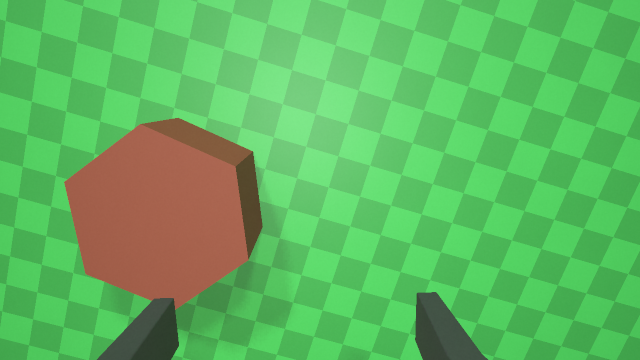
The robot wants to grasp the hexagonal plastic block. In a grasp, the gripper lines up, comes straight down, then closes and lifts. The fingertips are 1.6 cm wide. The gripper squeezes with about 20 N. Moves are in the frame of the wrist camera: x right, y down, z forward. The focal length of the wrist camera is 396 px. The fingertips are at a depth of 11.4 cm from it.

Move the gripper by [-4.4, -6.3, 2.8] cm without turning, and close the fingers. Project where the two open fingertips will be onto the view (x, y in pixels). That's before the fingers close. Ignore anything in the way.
[82, 120] and [274, 115]

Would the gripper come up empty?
Yes

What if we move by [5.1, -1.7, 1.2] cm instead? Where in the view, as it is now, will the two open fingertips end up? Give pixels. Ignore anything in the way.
[349, 256] and [566, 251]

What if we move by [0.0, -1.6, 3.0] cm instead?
[206, 250] and [395, 245]
